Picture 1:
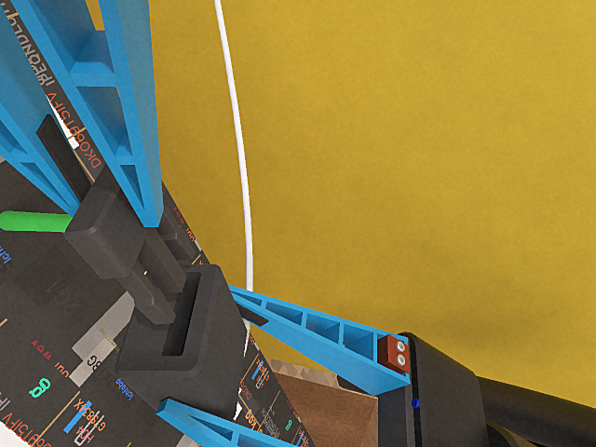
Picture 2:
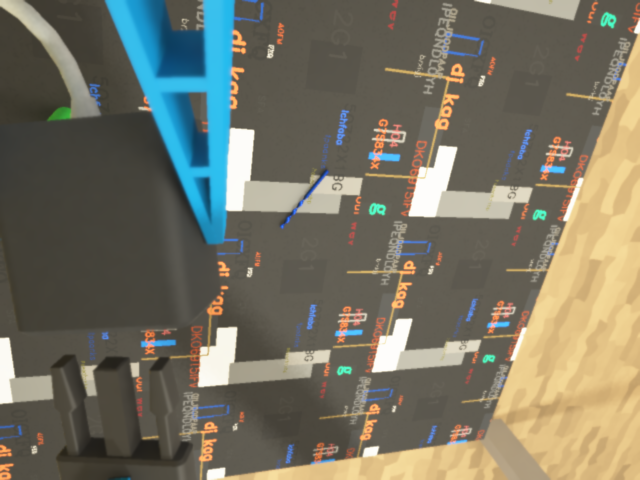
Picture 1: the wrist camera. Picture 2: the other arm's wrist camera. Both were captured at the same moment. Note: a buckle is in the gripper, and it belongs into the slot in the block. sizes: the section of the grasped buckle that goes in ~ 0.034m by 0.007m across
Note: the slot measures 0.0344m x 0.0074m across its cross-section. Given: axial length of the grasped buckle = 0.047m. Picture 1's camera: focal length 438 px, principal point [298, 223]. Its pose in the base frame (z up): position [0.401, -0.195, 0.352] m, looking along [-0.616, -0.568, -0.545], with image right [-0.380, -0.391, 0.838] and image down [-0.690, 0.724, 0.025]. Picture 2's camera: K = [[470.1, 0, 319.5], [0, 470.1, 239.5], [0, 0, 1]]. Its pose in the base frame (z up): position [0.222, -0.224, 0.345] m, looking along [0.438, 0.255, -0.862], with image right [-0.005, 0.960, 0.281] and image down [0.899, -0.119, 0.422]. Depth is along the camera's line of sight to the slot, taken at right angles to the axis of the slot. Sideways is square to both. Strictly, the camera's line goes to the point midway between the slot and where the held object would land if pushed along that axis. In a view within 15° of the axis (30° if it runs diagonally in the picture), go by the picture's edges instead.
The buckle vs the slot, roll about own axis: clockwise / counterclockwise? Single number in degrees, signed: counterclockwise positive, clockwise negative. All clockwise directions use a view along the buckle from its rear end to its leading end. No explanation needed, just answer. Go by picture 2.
0
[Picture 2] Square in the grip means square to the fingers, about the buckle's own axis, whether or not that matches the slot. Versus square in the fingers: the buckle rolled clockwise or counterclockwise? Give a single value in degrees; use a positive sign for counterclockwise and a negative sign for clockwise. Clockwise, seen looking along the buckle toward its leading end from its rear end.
-1
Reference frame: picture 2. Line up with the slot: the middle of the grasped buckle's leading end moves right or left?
Right
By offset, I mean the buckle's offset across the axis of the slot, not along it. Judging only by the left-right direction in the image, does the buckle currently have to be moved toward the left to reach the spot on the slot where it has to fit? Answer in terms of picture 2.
No
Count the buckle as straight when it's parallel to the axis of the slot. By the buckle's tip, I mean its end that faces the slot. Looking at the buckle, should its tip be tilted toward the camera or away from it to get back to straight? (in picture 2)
away
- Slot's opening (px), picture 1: [182, 311]
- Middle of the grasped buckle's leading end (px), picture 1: [175, 285]
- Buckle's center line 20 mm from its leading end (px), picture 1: [149, 248]
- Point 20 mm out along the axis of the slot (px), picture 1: [164, 280]
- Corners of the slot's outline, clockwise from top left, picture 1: [183, 272], [201, 271], [182, 356], [161, 356]
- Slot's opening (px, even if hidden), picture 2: [117, 320]
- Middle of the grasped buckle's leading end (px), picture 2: [111, 362]
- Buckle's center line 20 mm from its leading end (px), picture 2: [121, 424]
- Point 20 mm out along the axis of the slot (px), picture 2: [128, 390]
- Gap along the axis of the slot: 11.6 mm
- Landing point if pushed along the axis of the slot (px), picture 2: [104, 321]
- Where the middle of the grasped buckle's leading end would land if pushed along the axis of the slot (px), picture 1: [185, 302]
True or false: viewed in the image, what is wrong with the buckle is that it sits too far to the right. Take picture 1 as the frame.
True
